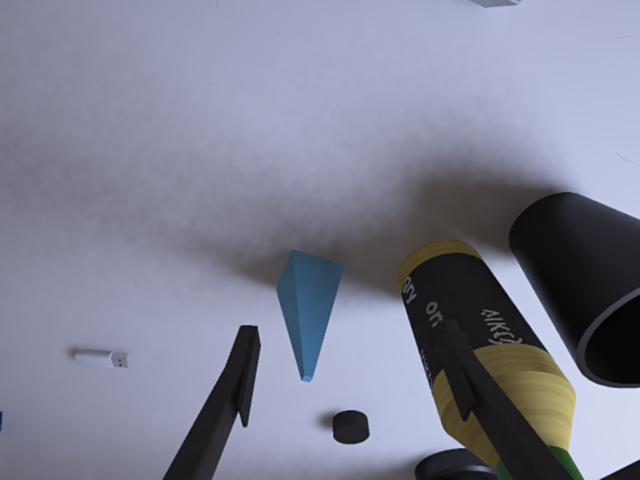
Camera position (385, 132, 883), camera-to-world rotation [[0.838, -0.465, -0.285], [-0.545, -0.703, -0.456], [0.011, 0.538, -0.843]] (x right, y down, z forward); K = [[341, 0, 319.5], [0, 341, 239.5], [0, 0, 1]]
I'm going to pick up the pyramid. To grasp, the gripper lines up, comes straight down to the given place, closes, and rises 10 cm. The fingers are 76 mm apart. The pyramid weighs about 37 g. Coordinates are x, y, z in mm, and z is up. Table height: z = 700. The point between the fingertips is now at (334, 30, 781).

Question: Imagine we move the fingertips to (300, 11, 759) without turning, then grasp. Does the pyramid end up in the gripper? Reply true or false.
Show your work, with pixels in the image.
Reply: Open fingertips: (237, 348) and (377, 344)
Their height above the table: 59 mm
Way in: clear.
The fingers overlap it by 20 mm from their tips.
Width at the pads: 15 mm
Once gripped, the pads press on it about 15° from head-on.
Weight: about 37 g
Center of mass: (309, 300), 0 mm horizontally from the middle of where it's gripped
The pads can hold that.
Answer: true

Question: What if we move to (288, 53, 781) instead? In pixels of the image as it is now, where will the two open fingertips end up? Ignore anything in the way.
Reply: (145, 344) and (317, 340)

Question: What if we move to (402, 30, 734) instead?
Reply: (381, 208) and (537, 204)
